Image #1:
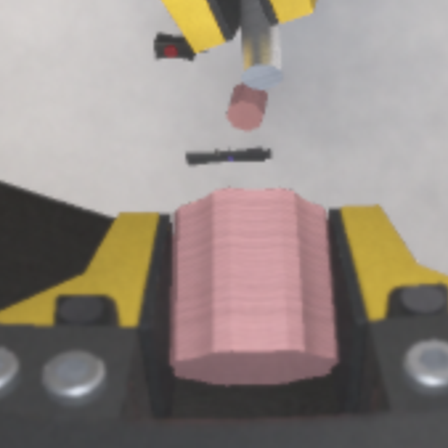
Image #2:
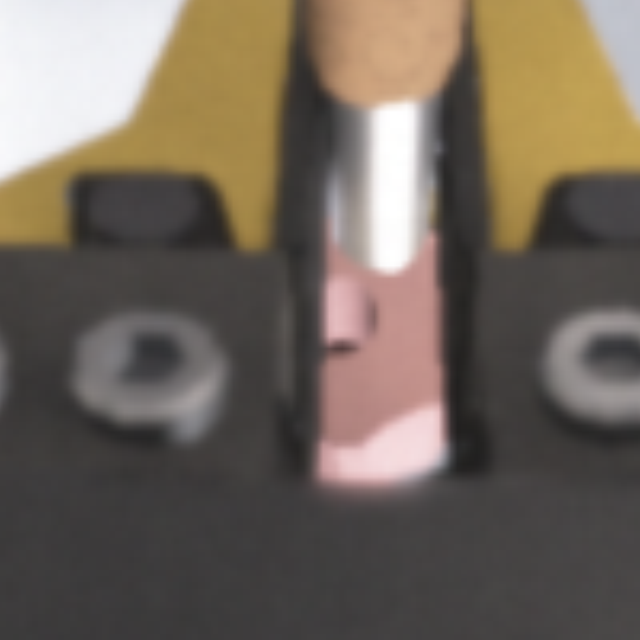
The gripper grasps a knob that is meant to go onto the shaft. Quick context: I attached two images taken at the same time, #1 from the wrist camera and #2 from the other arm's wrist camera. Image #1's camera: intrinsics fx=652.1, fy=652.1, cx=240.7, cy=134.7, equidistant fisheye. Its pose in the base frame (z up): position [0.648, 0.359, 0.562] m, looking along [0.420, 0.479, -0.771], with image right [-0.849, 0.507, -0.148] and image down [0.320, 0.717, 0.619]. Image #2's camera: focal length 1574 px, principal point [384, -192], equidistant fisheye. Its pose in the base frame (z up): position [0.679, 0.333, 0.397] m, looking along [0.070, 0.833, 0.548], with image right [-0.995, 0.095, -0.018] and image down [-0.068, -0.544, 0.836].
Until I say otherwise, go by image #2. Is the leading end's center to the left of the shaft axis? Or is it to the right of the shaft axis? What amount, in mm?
Left, 3 mm
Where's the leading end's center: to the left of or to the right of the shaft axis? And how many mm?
Left, 3 mm
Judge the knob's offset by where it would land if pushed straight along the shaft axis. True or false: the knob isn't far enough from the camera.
False
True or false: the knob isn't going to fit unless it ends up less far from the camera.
True
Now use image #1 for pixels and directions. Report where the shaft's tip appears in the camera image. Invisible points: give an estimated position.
[262, 77]
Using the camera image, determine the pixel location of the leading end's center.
[249, 221]
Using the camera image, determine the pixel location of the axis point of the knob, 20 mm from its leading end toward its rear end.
[253, 360]
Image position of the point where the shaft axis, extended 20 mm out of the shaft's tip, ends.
[267, 189]
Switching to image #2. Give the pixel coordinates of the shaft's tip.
[380, 224]
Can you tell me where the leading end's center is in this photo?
[336, 316]
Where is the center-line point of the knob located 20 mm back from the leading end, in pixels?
[340, 380]
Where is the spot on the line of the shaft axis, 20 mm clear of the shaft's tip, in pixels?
[378, 314]
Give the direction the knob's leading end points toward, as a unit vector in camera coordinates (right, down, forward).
[0.01, -0.59, -0.81]
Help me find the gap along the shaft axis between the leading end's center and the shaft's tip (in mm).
24 mm
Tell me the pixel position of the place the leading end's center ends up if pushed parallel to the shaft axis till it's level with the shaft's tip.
[329, 209]
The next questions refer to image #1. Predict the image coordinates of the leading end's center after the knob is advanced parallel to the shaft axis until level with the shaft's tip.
[245, 86]
